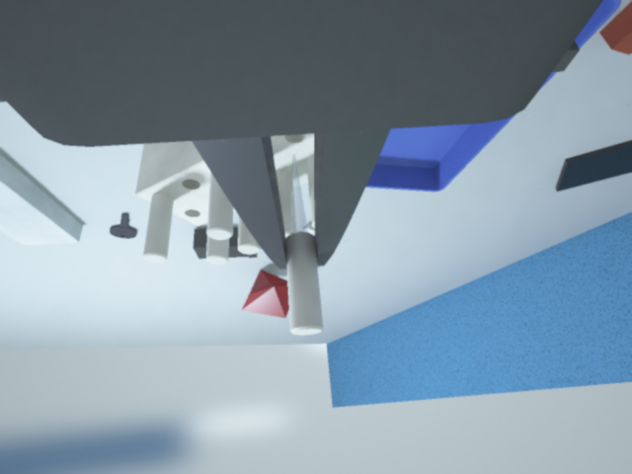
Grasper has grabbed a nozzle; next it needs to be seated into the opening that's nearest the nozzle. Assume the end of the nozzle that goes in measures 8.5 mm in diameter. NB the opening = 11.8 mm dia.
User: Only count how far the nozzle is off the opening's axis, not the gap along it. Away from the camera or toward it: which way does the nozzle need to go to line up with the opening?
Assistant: toward

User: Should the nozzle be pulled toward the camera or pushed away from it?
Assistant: pulled

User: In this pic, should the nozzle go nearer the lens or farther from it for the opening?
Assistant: Nearer

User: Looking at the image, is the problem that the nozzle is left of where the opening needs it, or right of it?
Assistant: It's left of it.

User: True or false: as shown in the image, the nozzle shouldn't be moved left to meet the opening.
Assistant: True

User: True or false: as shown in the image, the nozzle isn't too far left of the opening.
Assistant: False
